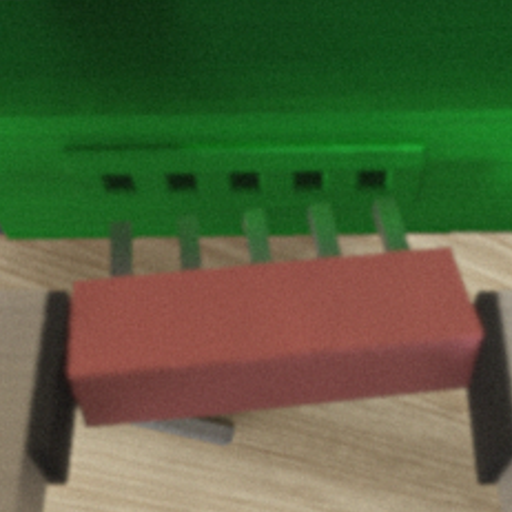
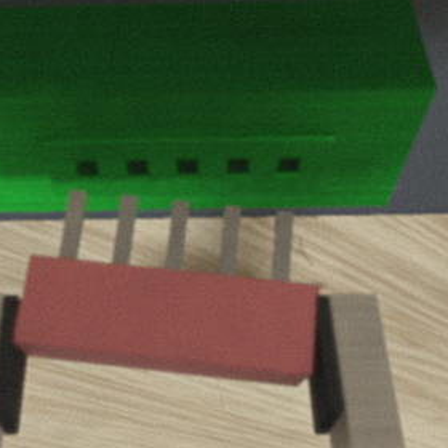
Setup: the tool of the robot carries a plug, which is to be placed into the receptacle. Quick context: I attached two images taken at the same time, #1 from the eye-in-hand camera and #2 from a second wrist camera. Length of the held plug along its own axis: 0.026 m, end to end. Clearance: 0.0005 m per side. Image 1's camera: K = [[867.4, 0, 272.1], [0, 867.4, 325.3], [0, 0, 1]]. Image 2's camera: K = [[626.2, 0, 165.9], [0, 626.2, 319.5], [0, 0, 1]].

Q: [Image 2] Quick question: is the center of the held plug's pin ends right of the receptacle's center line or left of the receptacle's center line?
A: left
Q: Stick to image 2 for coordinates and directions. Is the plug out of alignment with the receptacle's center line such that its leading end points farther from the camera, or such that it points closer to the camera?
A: closer
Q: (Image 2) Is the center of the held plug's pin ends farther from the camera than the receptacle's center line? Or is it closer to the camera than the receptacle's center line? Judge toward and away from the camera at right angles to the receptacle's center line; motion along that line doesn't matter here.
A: farther
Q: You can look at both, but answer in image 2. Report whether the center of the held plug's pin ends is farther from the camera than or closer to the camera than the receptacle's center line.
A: farther
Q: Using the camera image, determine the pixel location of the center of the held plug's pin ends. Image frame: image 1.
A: [253, 217]
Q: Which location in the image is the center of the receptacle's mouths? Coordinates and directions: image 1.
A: [246, 182]
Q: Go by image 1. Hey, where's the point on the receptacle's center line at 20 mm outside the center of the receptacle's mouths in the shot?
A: [244, 322]
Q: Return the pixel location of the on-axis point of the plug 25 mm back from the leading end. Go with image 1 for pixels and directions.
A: [279, 379]
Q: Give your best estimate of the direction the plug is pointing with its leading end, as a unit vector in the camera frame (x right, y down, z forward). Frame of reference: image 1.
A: [-0.12, -0.75, 0.65]
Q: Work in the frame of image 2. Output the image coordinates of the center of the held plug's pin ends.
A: [181, 204]
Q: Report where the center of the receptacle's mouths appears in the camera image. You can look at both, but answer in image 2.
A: [187, 169]
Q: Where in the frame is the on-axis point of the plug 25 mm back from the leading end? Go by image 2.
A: [161, 361]
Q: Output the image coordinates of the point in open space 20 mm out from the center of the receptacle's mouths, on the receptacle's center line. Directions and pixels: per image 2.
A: [189, 275]
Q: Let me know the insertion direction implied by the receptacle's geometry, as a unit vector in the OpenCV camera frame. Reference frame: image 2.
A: [0.00, -0.87, 0.49]
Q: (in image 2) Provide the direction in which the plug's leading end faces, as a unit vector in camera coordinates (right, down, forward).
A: [0.12, -0.95, 0.28]
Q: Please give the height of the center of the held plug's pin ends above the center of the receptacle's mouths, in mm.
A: 6 mm
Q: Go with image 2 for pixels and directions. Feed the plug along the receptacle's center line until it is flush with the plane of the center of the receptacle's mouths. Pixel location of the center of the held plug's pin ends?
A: [180, 174]
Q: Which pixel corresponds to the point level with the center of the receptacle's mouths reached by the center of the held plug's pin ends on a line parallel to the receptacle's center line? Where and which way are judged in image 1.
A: [254, 176]
